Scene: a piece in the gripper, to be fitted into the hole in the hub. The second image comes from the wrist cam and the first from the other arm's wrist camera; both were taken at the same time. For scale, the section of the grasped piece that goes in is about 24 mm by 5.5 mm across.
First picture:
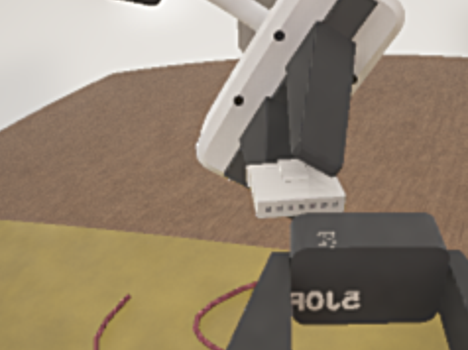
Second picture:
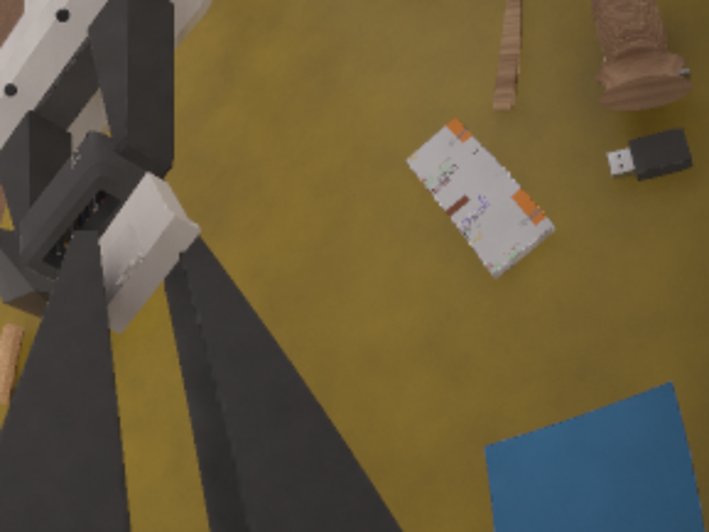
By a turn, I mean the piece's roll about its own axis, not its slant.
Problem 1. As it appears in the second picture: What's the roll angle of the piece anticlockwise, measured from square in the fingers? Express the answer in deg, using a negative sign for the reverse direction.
-31
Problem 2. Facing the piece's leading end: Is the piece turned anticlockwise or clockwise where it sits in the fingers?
Anticlockwise
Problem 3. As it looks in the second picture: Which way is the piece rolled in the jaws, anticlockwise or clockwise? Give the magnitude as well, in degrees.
31° clockwise
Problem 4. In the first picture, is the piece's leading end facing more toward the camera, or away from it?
Toward
